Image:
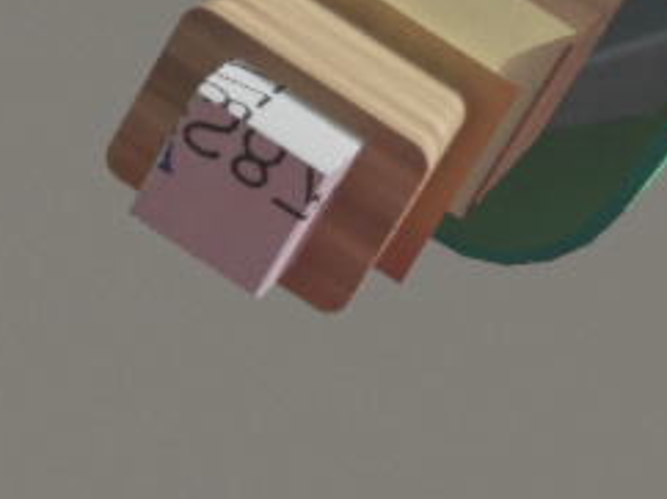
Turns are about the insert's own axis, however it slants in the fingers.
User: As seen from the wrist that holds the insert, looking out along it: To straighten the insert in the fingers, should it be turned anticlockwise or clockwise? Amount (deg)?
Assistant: 4.6° anticlockwise
